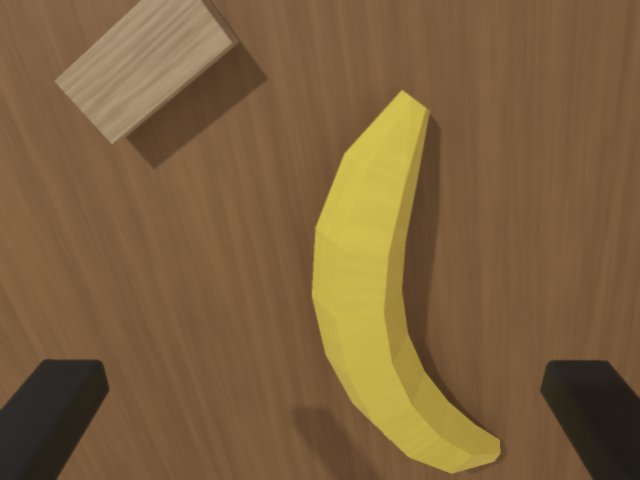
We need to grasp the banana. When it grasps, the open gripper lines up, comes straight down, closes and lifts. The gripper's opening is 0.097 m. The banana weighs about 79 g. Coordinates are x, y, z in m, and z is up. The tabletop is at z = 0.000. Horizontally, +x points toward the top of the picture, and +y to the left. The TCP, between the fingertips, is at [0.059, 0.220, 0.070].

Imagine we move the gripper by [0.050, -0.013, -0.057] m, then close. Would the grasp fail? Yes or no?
Yes
